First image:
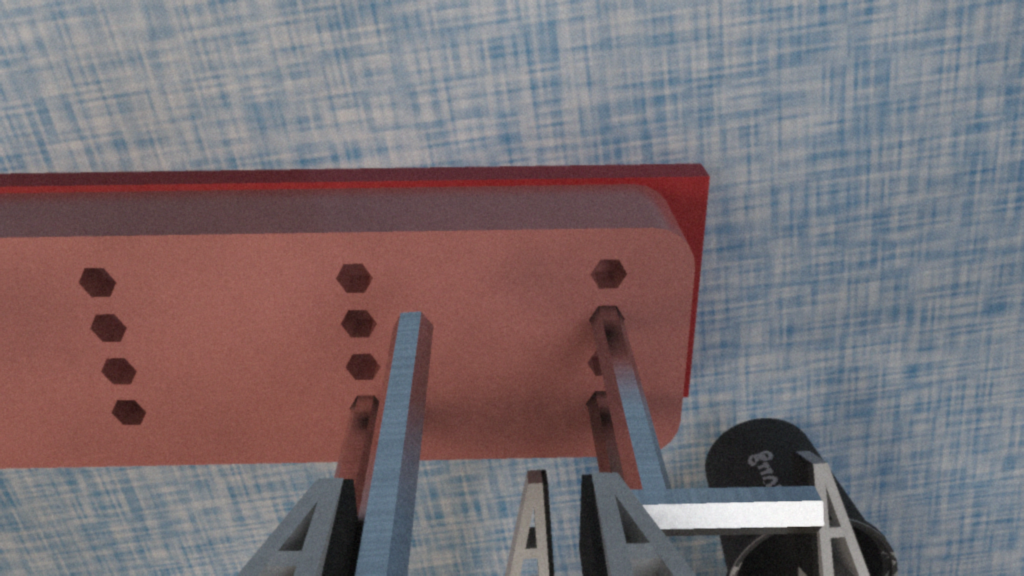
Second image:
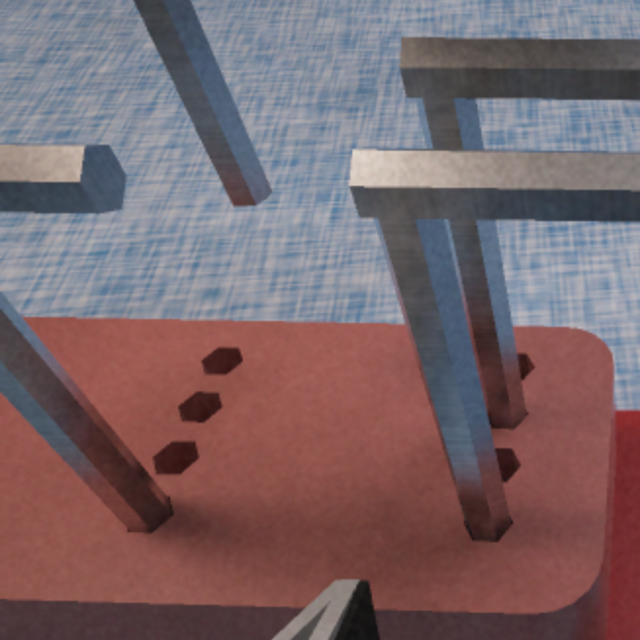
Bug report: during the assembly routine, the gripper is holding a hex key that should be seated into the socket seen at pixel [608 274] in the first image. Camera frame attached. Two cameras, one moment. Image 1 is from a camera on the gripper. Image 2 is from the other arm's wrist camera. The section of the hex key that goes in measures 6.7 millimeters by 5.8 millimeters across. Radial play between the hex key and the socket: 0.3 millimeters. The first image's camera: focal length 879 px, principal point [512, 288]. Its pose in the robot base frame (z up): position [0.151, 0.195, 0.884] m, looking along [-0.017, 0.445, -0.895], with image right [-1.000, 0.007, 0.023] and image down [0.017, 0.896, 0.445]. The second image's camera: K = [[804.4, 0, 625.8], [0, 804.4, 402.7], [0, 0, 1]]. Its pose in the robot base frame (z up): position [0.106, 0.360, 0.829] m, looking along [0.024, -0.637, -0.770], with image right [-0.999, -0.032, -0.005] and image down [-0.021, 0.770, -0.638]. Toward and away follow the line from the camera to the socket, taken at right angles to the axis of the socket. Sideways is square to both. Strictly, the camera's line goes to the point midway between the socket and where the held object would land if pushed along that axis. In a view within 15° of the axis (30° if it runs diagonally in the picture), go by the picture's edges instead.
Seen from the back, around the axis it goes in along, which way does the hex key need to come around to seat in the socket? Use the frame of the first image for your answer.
Clockwise
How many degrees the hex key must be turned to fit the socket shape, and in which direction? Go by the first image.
4° clockwise
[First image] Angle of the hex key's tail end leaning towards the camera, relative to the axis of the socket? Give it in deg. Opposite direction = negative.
-2
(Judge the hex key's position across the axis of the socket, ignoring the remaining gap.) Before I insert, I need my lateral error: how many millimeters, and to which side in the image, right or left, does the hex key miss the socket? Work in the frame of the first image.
35.4 mm, left
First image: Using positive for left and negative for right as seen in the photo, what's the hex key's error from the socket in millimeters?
+35.4 mm
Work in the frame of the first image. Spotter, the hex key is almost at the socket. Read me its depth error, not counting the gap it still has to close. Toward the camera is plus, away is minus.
+7.6 mm
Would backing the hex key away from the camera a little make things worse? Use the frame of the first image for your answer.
No
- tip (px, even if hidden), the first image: [413, 326]
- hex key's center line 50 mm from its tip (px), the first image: [380, 553]
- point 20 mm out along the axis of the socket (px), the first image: [622, 323]
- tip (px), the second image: [251, 195]
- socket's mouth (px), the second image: [513, 366]
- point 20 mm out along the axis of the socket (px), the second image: [498, 277]
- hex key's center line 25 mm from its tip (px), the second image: [174, 27]
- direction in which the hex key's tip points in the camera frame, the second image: [0.00, 0.61, 0.79]
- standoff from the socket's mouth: 30.0 mm
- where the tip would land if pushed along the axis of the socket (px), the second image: [313, 339]
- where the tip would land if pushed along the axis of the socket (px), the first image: [425, 251]
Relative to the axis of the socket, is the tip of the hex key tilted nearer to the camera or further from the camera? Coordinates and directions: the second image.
further
